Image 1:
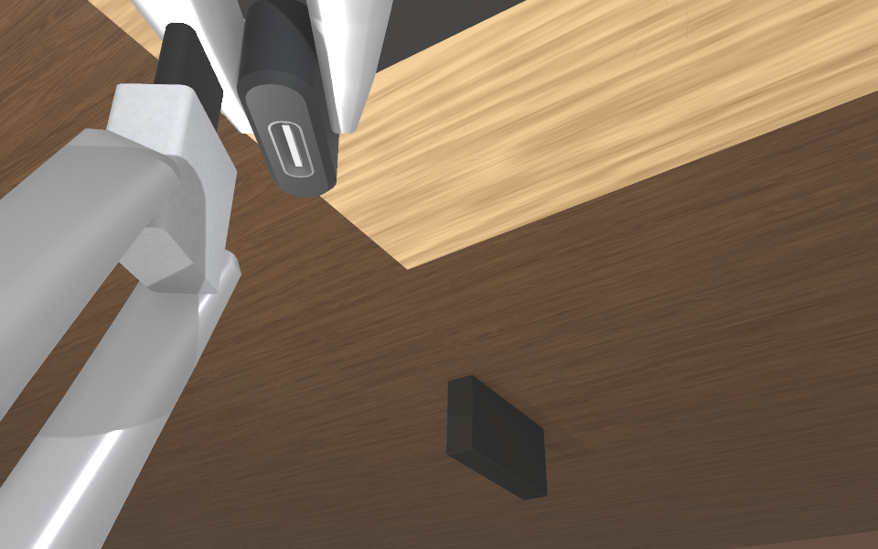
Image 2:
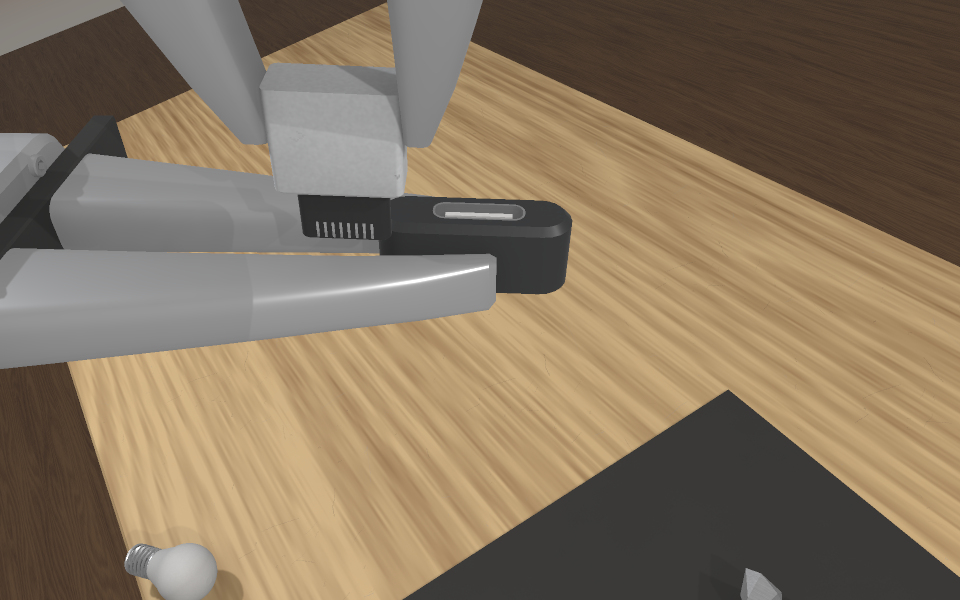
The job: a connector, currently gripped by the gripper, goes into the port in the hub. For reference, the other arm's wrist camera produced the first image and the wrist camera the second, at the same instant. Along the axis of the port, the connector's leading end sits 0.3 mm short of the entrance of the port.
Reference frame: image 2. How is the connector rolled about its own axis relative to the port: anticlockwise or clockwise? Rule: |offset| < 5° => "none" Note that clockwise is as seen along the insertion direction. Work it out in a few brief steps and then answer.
Across its leading end, its midline runs from (303, 231) to (391, 234)
Matched to the port, that would run from (303, 230) to (391, 235)
So it's rolled about 1° anticlockwise
=> none

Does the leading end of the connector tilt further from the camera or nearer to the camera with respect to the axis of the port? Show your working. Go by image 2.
If it were straight, the connector would be seen about 55° from end-on
It's seen about 53° from end-on
Its back end leans 55 - 53 = 2° nearer to the camera, so its leading end points further from the camera
=> further

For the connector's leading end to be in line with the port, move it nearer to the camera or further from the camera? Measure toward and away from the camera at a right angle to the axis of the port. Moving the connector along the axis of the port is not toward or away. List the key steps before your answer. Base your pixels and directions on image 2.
Image 2: leading end at (347, 233), port at (479, 211)
Image 1: leading end at (196, 61), port at (292, 150)
Let g be the gap along the axis, d the offset away from image 2's camera, and s the offset to the right in image 2
s ≈ -26.0 mm
In image 2 it looks -4.9 mm out along the axis: 0.83 g + 0.55 d + 0.05 s = -4.9
In image 1 it looks -14.9 mm across the axis (right is positive): 0.95 d + 0.33 s = -14.9
Solving: g = 0.1 mm, d = -6.7 mm
=> further

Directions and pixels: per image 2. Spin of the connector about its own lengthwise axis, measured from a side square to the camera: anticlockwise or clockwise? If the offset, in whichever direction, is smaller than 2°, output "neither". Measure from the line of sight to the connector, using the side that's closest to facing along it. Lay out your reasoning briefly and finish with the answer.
Across its leading end, its midline runs from (303, 231) to (391, 234)
Square to the camera, that would run from (302, 236) to (391, 229)
So it's rolled about 11° clockwise
=> clockwise

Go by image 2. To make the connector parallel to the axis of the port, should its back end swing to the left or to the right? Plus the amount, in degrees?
left, 1°
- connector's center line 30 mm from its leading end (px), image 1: (160, 248)
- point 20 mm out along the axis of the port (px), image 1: (283, 252)
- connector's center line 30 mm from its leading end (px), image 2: (334, 90)
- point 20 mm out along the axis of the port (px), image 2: (481, 121)
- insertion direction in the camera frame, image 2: [-0.02, 0.77, 0.64]
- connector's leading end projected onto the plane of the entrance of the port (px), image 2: (347, 234)
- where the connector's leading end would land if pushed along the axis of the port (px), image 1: (196, 59)
